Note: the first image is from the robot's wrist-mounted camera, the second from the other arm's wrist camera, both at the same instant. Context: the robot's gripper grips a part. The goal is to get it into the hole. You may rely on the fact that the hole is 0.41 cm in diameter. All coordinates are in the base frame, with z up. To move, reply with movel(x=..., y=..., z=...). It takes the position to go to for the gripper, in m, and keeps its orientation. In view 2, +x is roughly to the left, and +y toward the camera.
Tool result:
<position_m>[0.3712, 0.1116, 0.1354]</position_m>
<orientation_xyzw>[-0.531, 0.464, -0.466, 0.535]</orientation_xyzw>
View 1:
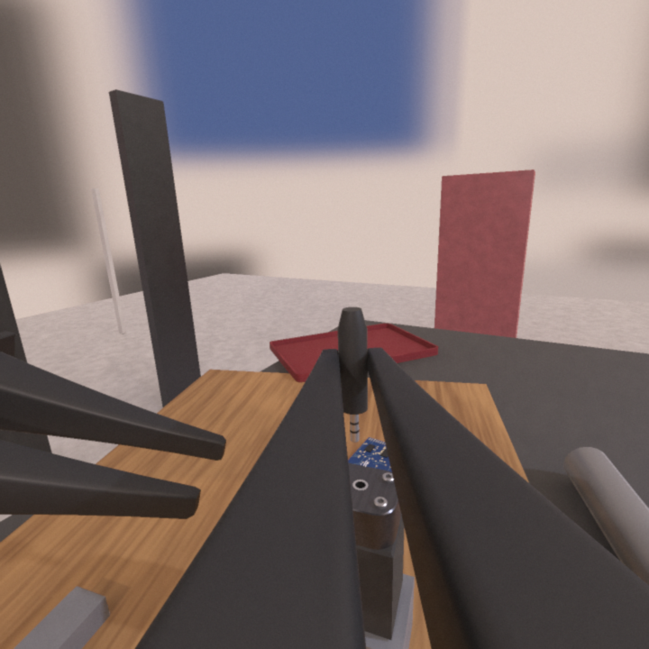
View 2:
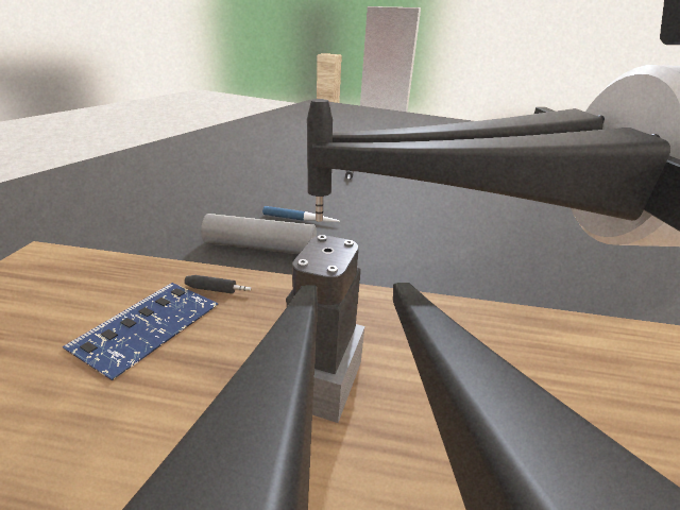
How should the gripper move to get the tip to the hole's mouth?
movel(x=0.3669, y=0.1093, z=0.1189)
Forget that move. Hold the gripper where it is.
movel(x=0.3712, y=0.1116, z=0.1354)
